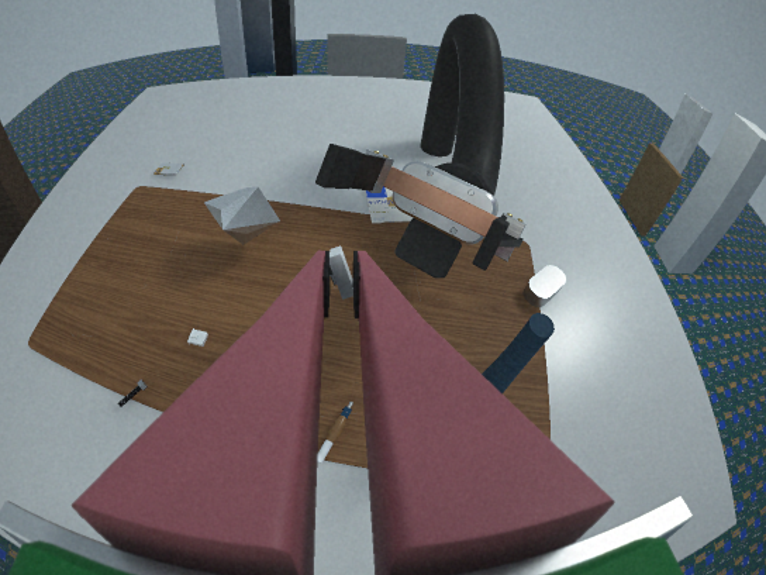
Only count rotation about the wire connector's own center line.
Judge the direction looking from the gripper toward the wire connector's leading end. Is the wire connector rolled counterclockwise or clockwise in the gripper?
Counterclockwise
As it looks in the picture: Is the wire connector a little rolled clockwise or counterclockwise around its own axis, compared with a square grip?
Counterclockwise
